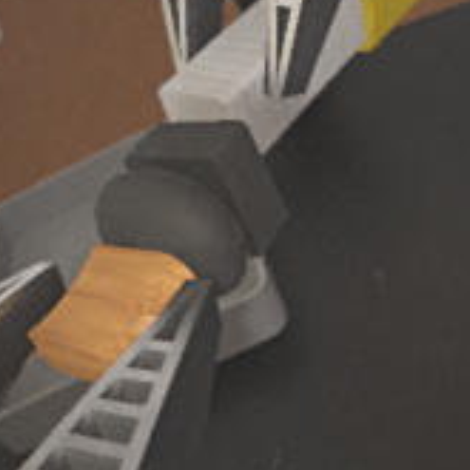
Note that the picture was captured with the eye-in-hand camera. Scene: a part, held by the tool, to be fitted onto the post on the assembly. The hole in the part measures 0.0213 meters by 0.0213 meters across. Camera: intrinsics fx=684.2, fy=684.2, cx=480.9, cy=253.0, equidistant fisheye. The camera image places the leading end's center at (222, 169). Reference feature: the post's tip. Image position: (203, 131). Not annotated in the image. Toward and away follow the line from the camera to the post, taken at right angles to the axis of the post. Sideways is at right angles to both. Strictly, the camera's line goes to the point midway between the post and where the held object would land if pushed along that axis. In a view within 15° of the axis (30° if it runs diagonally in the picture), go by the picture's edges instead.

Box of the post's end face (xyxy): [156, 87, 251, 175]
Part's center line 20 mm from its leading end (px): (164, 241)
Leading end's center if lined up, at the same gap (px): (180, 156)
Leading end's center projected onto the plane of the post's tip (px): (245, 143)
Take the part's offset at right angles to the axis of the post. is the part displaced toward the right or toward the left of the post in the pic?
toward the right
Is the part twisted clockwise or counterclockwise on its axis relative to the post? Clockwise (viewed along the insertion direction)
Counterclockwise
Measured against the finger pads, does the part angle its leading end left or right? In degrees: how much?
12.0° right
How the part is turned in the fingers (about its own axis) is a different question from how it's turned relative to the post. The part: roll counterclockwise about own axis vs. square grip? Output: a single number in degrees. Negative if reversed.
11.3
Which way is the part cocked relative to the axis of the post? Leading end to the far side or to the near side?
Far side
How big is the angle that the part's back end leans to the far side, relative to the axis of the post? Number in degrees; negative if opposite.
-5.7
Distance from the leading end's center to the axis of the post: 11.2 mm
